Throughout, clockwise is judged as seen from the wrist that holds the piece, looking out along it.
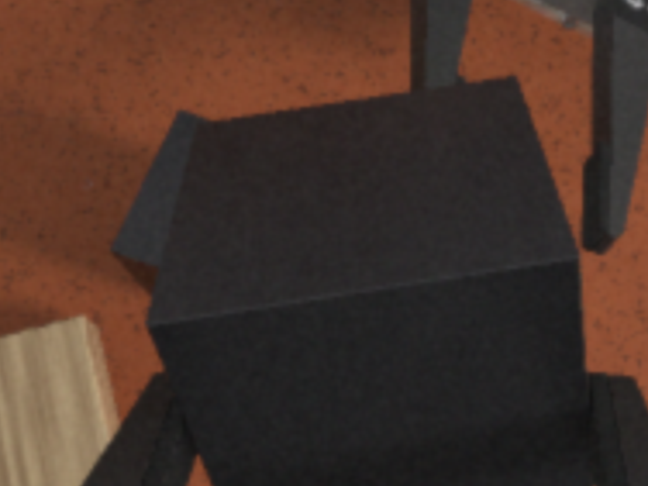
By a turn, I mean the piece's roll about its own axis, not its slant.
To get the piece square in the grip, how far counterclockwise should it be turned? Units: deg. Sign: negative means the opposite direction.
-8

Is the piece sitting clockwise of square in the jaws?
No
